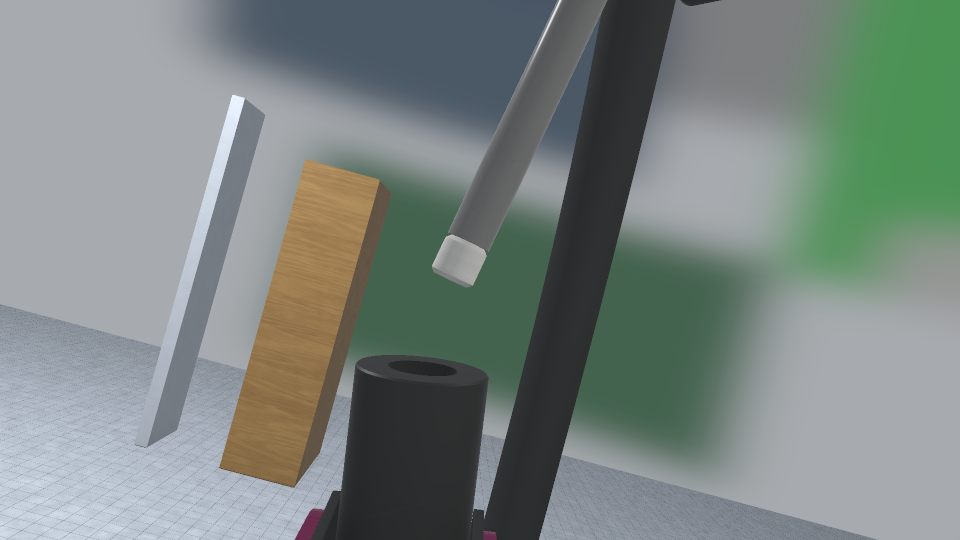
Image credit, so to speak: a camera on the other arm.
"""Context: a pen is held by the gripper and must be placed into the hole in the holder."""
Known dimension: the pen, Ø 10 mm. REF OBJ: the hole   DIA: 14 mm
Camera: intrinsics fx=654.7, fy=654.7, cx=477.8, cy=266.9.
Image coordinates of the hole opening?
[422, 368]
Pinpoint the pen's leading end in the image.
[450, 279]
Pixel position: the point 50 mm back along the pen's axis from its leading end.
[547, 75]
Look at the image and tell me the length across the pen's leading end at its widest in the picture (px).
36 px
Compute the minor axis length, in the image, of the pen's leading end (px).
1 px
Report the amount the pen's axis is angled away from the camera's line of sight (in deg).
89°
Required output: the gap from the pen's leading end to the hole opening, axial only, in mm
17 mm
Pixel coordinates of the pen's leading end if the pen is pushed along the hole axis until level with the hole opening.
[441, 357]
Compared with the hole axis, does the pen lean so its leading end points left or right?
Left
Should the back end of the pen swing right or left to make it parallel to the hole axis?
Left
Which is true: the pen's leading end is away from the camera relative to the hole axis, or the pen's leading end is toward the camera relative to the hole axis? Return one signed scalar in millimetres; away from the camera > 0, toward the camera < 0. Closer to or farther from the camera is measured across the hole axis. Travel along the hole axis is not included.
14
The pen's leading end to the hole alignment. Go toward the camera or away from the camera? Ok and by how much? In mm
Toward, 14 mm
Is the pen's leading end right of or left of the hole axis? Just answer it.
Right
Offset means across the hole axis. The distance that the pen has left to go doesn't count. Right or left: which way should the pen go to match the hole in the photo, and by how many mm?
Left, 4 mm
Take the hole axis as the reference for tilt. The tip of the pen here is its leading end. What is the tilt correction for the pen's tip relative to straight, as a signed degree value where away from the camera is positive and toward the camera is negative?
+2°
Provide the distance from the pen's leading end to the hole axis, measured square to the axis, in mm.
15 mm
